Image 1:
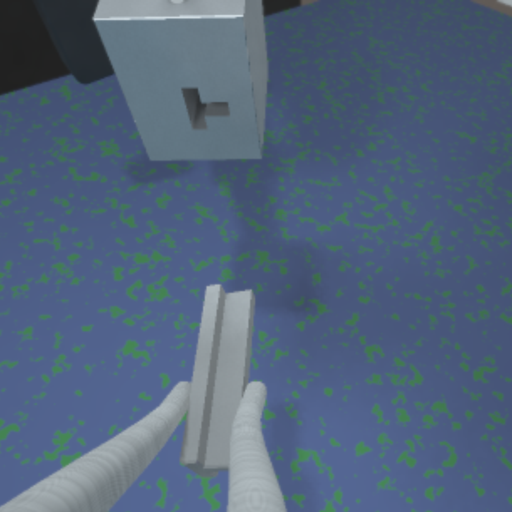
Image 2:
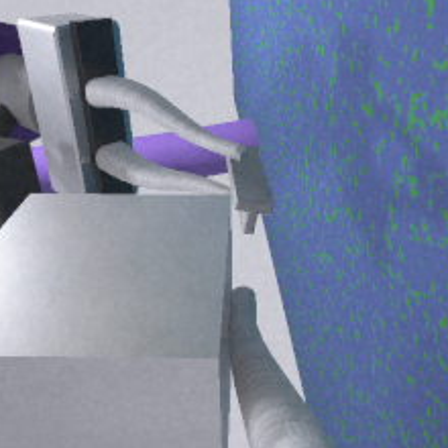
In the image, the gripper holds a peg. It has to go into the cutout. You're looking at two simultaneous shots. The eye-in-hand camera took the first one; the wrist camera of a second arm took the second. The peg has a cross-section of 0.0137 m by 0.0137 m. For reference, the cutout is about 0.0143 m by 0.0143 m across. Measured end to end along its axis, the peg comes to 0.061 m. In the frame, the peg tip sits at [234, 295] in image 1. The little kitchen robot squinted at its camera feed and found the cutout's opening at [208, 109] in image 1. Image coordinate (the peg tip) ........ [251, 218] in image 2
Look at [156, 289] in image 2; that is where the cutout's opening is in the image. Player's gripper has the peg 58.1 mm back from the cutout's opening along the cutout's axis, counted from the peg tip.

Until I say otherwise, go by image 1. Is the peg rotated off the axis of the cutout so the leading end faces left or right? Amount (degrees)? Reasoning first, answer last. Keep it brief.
Leading end at [234, 295]
50 mm back along its center line: [218, 433]
If it were straight, that would be at [221, 438]
The difference has a component of 4.4 px left
At about 3.57 px/mm, that's 4.4 / 3.57 = 1.2 mm
Its rear end leans asin(1.2 / 50) = 1° that way, so its leading end points right
Answer: 1° right

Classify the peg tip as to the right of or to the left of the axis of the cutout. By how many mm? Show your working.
Leading end at [234, 295], cutout at [208, 109]
Gap along the axis ≈ 58.1 mm
Pushed straight in, it lands at [245, 171]
Its miss has a component of 44.0 px right
Scale that way ≈ 2.84 px/mm
Offset = 44.0 / 2.84 = 15.5 mm
Answer: 15.5 mm right

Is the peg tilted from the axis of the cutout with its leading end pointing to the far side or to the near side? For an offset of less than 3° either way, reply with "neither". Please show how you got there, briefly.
If it were straight, the peg would be seen about 56° from end-on
It's seen about 50° from end-on
Its rear end leans 56 - 50 = 6° to the near side, so its leading end points to the far side
Answer: far side

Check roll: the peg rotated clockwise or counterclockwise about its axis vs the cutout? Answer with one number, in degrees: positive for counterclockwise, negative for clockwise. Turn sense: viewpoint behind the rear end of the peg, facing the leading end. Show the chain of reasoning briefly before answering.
Across its leading end, its midline runs from [217, 297] to [251, 292]
Matched to the cutout, that would run from [215, 295] to [252, 295]
So it's rolled about 12° counterclockwise
Answer: 12

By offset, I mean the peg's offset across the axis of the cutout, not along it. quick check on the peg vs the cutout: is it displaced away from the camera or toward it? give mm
away from the camera, 21.4 mm

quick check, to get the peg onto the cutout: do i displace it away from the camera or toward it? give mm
toward the camera, 21.4 mm

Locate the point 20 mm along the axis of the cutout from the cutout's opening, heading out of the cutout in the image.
[201, 150]

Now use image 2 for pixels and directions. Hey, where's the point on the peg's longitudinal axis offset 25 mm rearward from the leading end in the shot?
[245, 190]

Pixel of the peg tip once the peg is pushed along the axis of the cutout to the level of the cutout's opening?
[252, 317]
